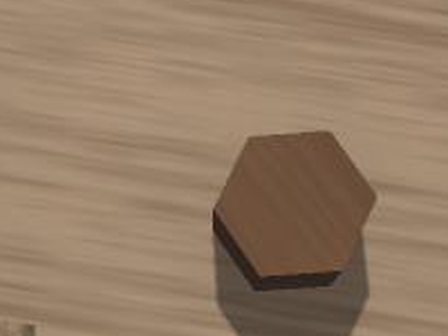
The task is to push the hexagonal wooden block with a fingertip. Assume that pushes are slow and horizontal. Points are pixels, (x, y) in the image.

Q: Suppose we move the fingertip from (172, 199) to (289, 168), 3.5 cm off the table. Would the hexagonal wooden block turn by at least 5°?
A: Yes
